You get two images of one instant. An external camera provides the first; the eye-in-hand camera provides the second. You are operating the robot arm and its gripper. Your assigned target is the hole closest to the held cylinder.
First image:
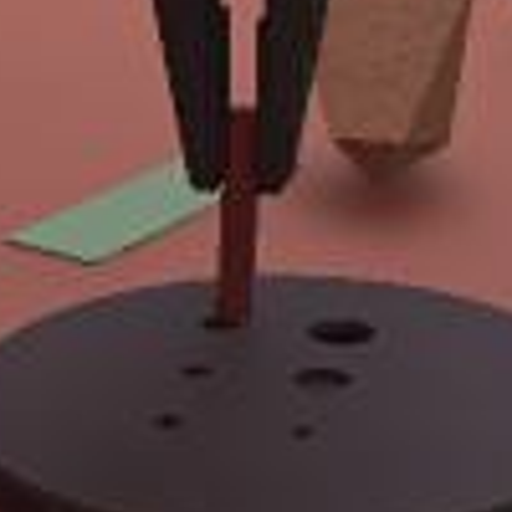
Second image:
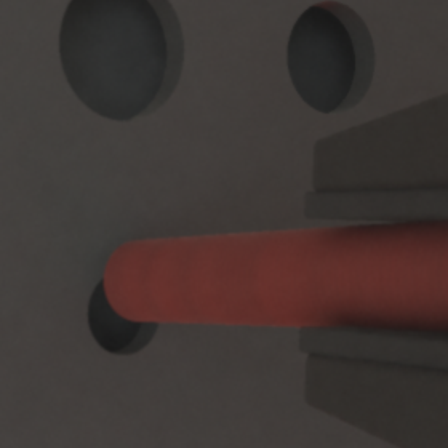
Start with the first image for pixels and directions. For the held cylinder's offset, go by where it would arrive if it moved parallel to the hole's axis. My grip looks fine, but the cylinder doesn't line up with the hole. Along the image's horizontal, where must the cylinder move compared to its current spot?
To the left of it.
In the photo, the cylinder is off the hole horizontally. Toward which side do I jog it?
The left side
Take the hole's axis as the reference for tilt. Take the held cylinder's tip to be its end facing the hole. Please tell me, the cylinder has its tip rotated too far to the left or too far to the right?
Too far to the left.
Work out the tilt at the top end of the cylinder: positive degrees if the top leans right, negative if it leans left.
+2°
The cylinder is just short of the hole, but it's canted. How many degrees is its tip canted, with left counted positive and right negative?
+2°
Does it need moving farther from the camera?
Yes.
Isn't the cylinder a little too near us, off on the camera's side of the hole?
Yes
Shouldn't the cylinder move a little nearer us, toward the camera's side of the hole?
No
